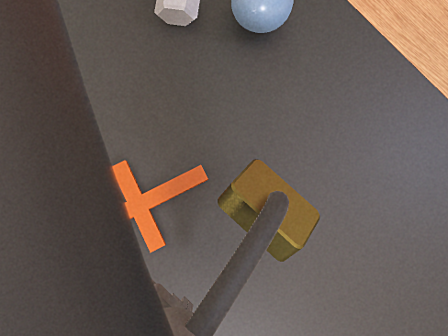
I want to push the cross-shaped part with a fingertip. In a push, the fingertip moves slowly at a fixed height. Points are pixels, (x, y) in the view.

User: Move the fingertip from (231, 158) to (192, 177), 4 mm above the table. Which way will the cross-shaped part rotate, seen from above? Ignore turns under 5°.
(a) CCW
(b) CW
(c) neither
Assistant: c
